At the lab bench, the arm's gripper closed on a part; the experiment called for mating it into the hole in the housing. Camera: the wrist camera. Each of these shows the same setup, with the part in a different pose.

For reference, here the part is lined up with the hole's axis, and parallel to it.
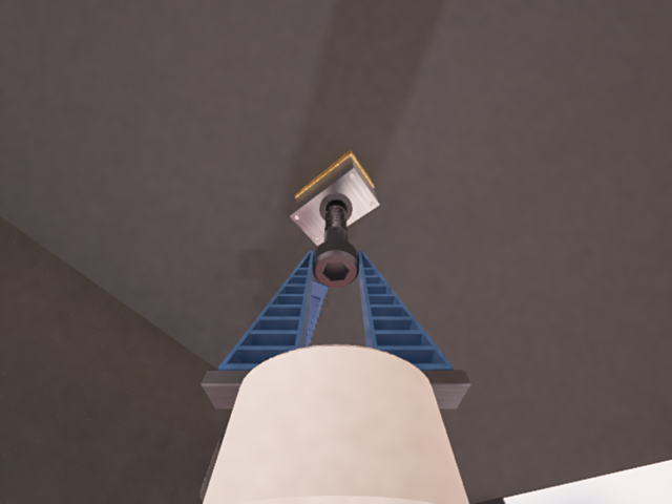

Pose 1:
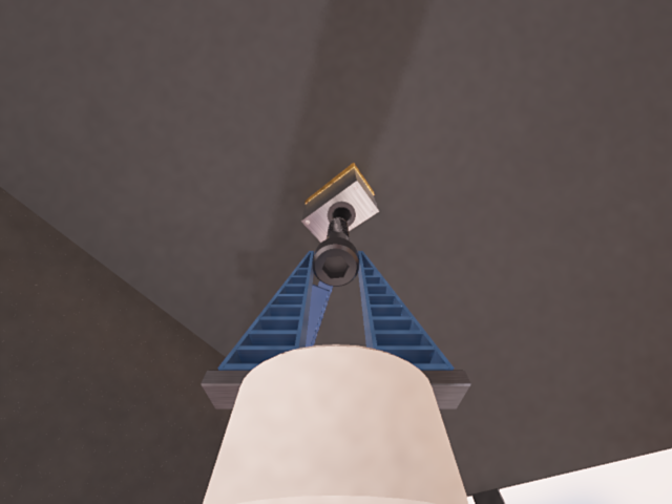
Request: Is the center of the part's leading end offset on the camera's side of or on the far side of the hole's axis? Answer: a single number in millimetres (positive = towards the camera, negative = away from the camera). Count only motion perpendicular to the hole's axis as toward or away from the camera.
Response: 9.1
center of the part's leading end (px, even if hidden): (338, 227)
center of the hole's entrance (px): (341, 215)
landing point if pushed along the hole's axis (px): (338, 208)

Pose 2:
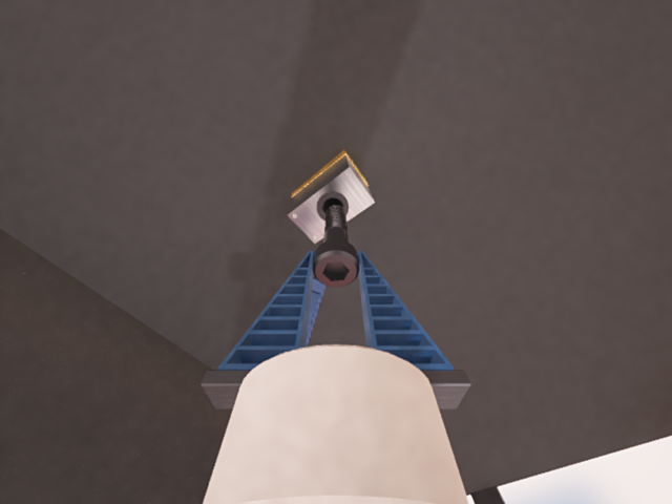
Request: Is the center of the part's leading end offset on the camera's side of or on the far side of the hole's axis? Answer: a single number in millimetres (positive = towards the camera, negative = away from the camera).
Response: 1.2
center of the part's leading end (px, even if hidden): (335, 214)
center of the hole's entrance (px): (332, 208)
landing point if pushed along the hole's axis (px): (335, 206)

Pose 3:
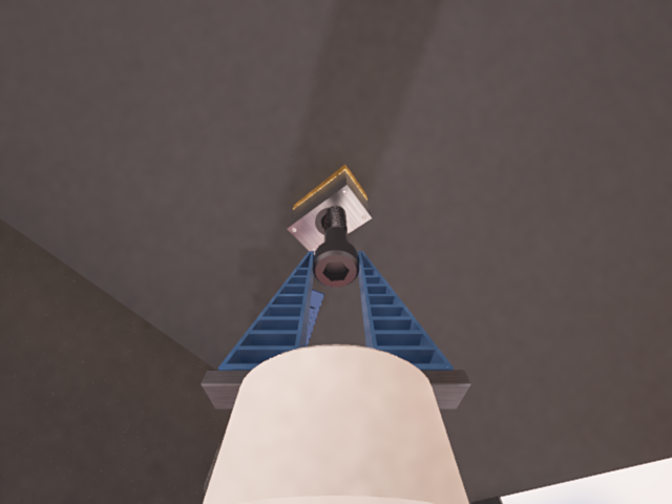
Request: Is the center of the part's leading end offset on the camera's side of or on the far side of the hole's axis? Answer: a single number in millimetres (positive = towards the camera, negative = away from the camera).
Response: 17.8
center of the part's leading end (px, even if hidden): (335, 214)
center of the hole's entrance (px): (330, 223)
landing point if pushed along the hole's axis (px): (335, 207)

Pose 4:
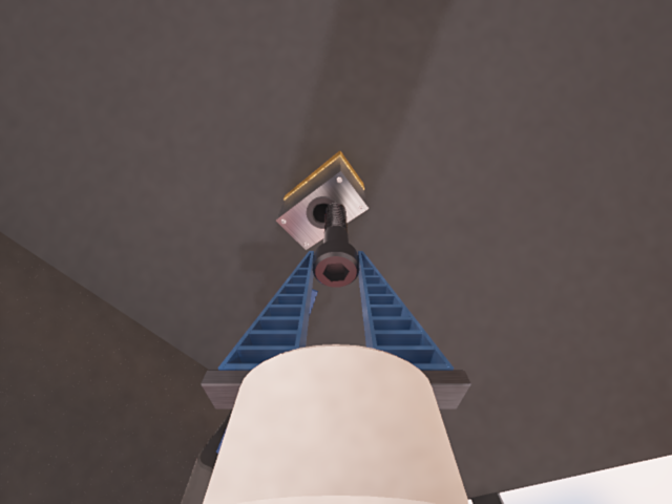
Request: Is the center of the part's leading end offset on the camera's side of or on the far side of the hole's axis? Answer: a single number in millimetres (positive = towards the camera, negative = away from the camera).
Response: 3.7
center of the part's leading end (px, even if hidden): (336, 211)
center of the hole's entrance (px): (323, 214)
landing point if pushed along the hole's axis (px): (336, 211)
